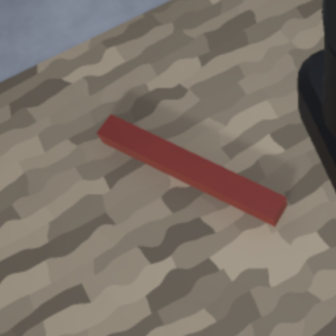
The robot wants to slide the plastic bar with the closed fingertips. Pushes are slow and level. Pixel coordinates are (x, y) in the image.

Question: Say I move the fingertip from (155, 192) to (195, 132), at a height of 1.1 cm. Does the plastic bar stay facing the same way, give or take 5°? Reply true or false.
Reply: false
